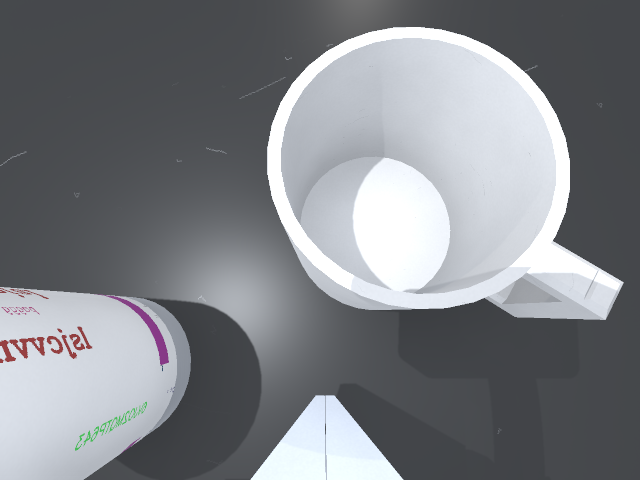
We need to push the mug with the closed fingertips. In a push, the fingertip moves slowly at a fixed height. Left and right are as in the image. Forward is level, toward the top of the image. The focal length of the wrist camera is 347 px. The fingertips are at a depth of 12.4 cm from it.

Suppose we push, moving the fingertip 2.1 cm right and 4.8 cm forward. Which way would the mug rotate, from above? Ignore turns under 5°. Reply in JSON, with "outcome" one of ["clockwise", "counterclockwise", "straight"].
{"outcome": "straight"}

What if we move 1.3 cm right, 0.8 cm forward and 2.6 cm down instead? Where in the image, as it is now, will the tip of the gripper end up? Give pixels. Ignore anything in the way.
(354, 368)

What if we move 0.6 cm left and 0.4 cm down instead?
(308, 400)
